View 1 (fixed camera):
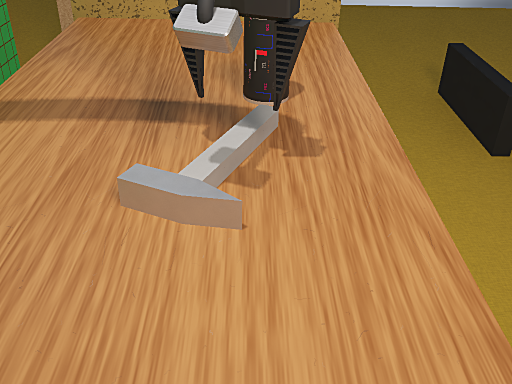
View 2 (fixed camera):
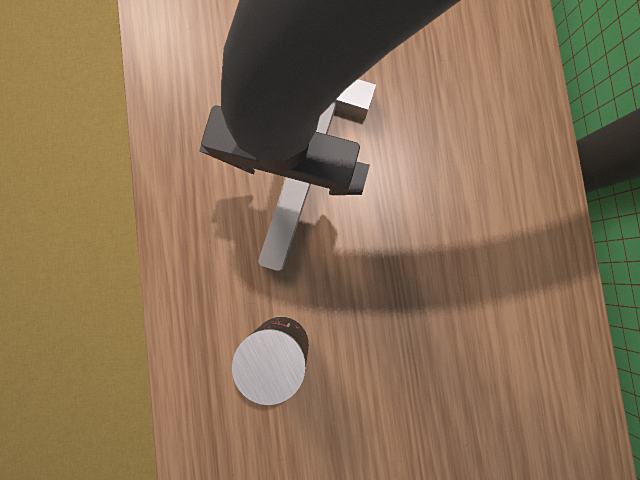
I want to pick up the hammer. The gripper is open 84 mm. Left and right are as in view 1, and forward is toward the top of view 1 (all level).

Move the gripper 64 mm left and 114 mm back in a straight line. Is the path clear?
Yes.
